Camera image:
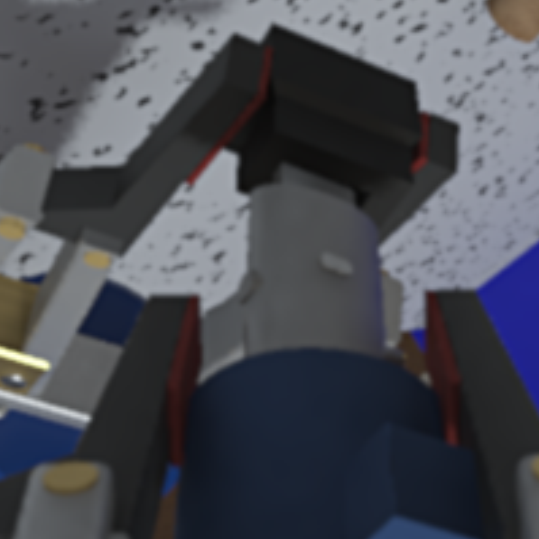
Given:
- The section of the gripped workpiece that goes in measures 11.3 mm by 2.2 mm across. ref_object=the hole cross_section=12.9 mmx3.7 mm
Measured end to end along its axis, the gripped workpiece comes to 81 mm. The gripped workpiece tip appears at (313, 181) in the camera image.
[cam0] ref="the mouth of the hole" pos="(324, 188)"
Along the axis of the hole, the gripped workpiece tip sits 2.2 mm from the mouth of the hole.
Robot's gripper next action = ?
Shift the gripped workpiece 1.5 mm to the right and 3.4 mm further from the camera. Then slide it straight in.

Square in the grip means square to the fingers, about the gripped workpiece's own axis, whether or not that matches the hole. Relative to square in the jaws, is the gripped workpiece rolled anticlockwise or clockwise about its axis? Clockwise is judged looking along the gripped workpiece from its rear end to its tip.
clockwise
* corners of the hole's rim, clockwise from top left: (289, 163), (371, 194), (358, 211), (277, 181)
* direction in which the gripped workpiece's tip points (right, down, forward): [-0.02, -0.63, 0.77]
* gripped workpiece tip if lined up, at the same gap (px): (324, 199)
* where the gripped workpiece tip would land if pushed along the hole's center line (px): (313, 170)
